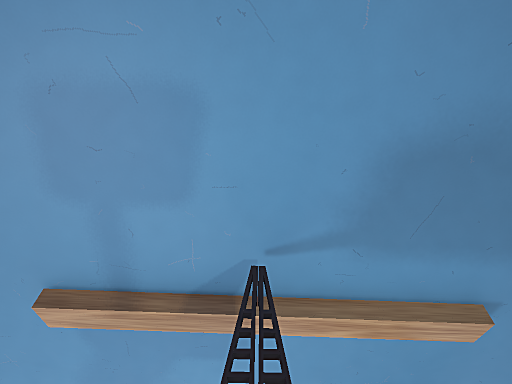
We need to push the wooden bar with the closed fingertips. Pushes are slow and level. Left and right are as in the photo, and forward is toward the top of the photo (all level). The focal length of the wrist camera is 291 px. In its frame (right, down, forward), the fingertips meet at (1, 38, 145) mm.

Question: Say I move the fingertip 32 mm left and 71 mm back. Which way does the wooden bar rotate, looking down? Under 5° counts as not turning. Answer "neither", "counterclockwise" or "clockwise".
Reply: counterclockwise

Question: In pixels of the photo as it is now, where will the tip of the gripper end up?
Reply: (209, 331)

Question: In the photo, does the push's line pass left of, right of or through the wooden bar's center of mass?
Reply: Left of it

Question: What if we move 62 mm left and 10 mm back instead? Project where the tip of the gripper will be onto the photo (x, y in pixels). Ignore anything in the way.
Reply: (139, 277)
